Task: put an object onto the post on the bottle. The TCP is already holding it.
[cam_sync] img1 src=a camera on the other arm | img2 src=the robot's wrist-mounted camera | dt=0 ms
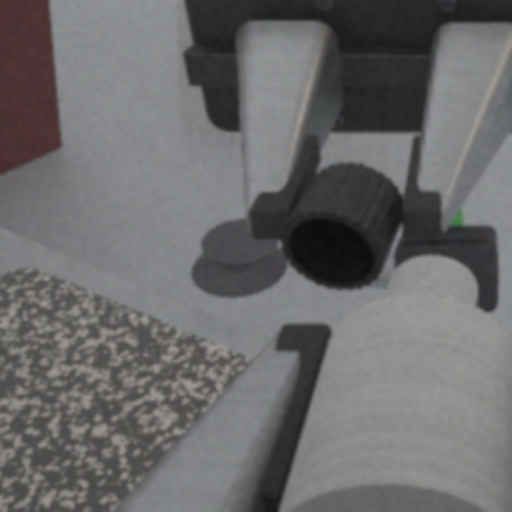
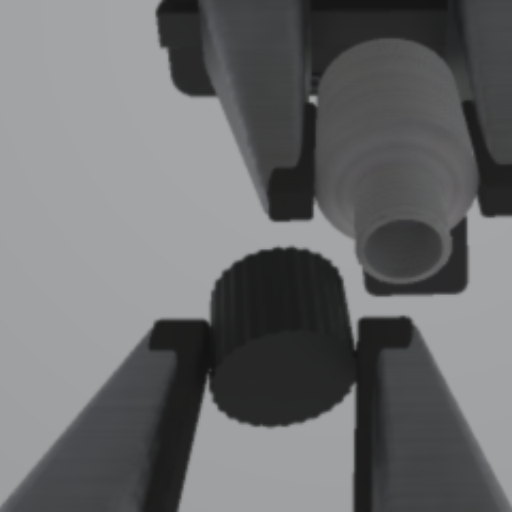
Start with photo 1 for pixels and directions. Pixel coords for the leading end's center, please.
[331, 252]
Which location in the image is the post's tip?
[433, 287]
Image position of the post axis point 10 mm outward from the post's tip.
[439, 248]
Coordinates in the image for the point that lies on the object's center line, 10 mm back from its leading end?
[349, 216]
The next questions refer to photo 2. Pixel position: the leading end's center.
[278, 295]
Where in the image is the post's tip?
[403, 249]
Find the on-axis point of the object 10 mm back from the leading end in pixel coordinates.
[282, 351]
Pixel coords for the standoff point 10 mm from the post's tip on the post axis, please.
[409, 298]
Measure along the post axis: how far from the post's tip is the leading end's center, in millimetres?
8 mm
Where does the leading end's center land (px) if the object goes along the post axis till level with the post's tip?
[281, 257]
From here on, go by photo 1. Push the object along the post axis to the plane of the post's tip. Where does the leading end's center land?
[321, 283]
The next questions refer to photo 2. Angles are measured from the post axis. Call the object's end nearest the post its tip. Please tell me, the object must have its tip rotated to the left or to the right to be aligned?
To the right.
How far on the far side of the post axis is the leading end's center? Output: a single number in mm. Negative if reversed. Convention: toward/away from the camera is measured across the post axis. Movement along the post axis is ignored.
+1
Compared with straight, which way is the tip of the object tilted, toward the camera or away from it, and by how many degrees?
Toward the camera, 2.0°
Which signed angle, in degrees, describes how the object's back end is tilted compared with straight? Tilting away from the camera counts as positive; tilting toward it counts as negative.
+2.0°
